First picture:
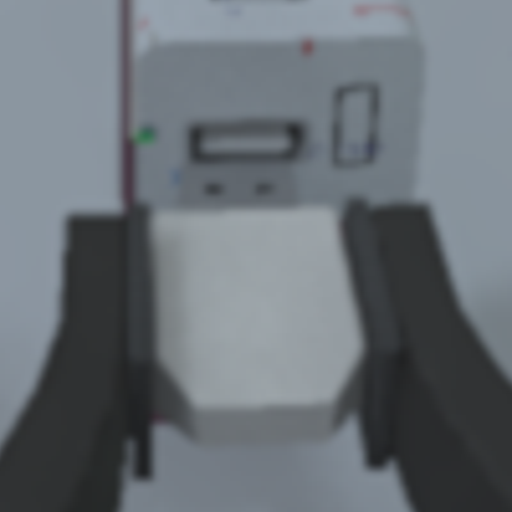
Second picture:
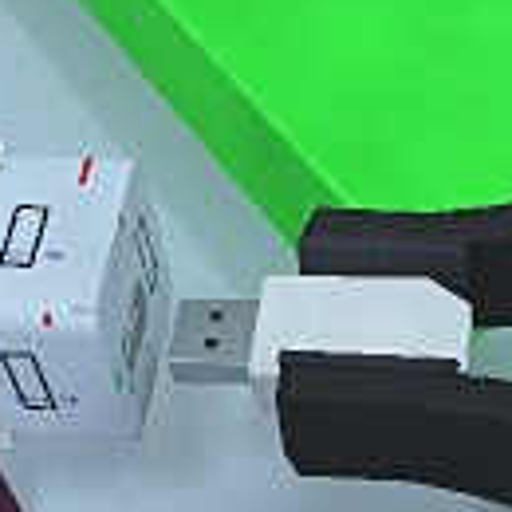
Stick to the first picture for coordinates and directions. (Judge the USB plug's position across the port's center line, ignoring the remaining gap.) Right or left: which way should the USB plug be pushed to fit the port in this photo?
It should be pushed to the right.
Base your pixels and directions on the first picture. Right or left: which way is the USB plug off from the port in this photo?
It's off to the left.
